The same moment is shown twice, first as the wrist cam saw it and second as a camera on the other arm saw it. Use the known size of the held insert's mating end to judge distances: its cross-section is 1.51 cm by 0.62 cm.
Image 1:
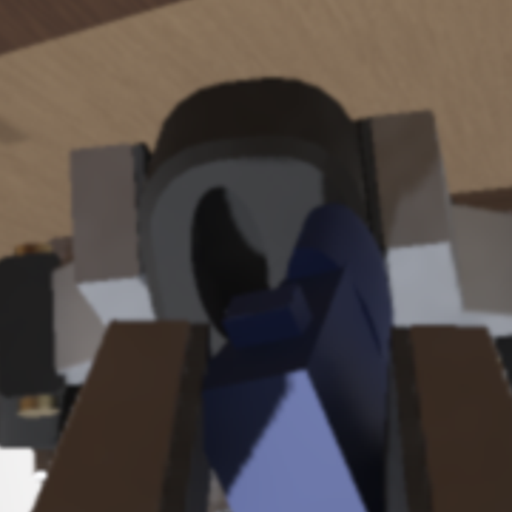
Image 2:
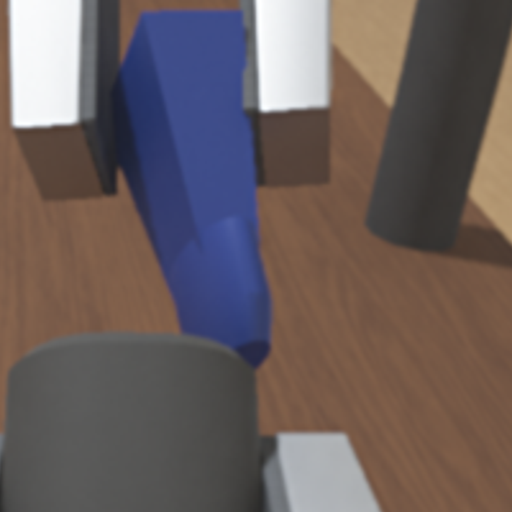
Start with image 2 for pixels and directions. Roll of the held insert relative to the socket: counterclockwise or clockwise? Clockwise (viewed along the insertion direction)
Counterclockwise

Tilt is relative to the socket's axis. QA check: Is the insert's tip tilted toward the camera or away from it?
The tip is tilted 4° away from the camera.

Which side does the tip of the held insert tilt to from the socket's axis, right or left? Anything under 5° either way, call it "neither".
Right

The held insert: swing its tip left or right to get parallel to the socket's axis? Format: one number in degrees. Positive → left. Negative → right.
+11

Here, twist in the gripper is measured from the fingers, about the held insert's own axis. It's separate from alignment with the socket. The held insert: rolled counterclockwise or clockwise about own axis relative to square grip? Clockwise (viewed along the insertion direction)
Counterclockwise

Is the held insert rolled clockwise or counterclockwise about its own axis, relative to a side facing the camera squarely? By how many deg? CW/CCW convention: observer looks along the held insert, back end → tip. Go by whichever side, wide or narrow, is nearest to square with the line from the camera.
Counterclockwise, 22°

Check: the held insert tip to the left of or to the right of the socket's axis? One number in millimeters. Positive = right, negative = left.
+10.7

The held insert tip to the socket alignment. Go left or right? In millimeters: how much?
Left, 10.7 mm
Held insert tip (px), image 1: (355, 262)
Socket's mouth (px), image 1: (230, 268)
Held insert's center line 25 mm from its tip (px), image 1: (297, 450)
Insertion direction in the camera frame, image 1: [-0.05, -0.41, 0.91]
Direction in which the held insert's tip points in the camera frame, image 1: [0.13, -0.48, 0.87]
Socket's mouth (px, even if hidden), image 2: (104, 383)
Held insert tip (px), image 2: (235, 366)
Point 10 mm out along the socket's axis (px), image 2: (106, 272)
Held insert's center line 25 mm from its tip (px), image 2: (175, 103)
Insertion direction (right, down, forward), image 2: [0.02, 0.91, -0.42]
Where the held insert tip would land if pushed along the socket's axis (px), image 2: (236, 383)
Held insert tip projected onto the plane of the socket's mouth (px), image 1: (355, 254)

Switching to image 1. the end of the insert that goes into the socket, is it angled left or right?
right
